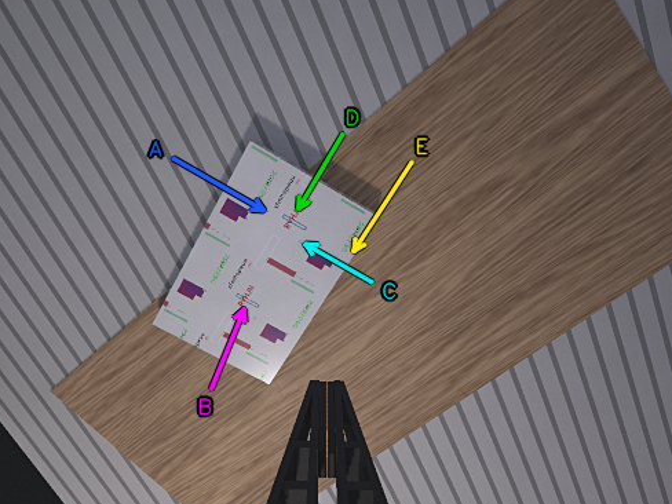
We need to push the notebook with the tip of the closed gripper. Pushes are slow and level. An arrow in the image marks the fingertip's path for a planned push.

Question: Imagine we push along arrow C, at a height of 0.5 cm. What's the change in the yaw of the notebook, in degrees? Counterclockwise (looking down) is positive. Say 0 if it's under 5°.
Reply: 18
